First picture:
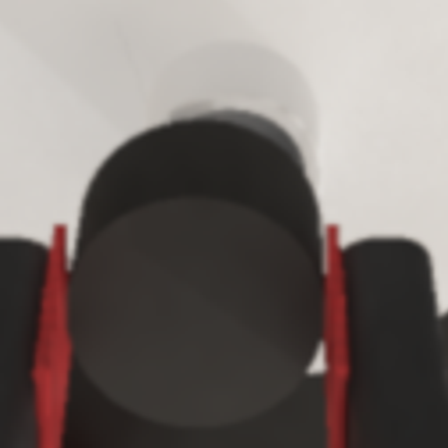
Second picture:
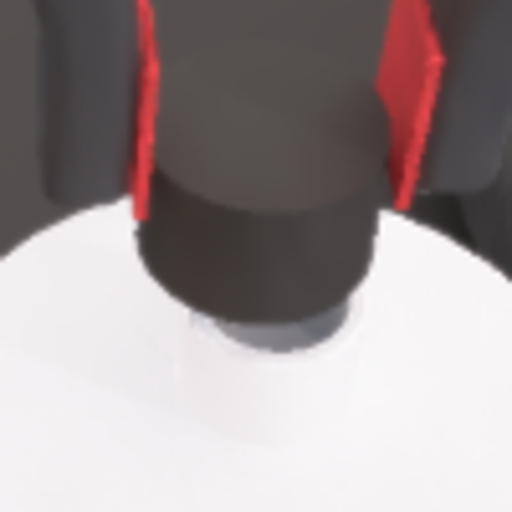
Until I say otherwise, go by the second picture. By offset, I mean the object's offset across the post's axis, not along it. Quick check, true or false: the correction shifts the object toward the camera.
False
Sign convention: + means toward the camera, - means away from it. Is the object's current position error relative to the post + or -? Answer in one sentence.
The error is +.
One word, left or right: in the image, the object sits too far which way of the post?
left
